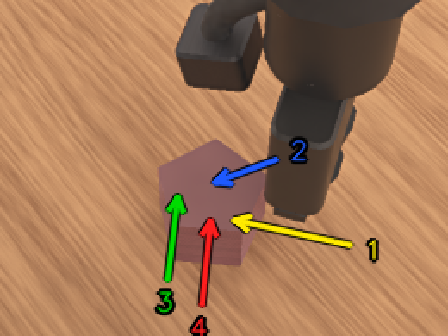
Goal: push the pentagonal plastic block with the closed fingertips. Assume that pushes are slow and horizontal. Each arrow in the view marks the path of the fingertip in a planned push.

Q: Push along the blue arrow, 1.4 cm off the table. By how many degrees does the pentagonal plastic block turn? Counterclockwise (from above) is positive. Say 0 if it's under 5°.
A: 25
